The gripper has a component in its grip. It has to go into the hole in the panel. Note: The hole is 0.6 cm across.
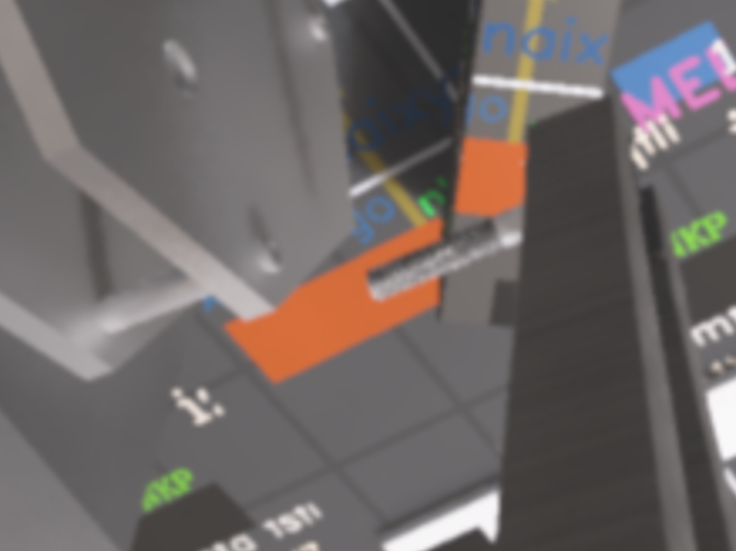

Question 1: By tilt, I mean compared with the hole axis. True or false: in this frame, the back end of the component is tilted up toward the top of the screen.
True
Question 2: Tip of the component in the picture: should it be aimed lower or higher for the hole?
higher
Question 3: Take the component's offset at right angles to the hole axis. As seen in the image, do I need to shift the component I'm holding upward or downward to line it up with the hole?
upward
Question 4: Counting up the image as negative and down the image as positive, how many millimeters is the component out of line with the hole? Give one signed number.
+37.3 mm
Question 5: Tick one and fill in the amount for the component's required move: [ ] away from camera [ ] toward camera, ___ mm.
Toward camera, 21.3 mm
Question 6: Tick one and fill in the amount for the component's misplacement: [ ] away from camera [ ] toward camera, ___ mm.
Away from camera, 21.3 mm
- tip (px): (373, 285)
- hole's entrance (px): (181, 69)
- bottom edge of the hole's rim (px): (189, 90)
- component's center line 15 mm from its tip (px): (465, 246)
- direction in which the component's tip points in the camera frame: [-0.89, 0.40, 0.21]
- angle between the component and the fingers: 92 degrees
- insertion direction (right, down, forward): [-0.91, 0.36, 0.21]
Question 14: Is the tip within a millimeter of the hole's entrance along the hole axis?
no
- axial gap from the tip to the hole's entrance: 6.2 mm
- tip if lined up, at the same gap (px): (222, 51)
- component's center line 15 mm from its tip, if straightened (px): (467, 250)
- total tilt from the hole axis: 2 degrees
